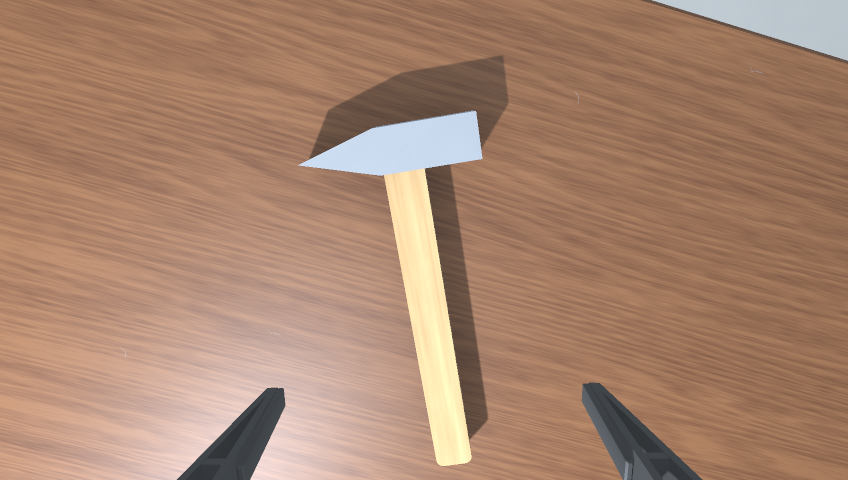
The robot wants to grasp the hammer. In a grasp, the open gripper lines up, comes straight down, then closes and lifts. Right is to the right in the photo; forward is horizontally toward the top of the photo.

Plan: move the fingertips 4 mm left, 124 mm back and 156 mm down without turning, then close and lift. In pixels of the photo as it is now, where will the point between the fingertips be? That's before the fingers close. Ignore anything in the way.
(423, 435)

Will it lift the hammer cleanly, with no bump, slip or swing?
No
